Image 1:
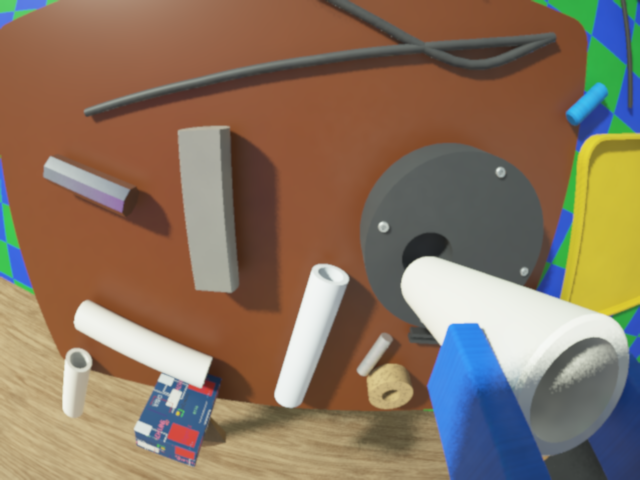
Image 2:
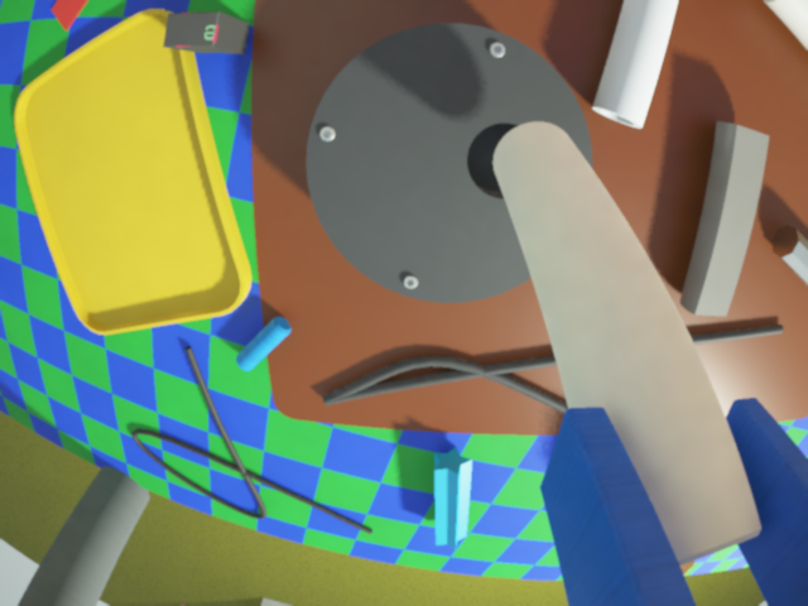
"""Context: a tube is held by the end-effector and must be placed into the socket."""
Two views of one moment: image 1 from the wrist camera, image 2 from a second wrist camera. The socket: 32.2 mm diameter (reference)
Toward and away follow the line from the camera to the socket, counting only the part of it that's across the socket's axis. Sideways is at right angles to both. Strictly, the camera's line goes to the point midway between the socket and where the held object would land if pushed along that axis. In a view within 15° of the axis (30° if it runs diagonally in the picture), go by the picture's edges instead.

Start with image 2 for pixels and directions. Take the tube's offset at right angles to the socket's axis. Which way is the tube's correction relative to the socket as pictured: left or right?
Left

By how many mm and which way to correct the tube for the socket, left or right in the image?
5.5 mm left

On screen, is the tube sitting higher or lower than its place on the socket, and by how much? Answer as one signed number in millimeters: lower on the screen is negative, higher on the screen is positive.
+4.0 mm

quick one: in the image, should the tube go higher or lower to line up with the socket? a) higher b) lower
b

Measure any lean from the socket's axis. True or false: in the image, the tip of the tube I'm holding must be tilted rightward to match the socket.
True

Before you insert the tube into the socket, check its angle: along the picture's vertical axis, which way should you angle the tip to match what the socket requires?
Down

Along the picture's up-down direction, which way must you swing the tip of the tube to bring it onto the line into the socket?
Downward
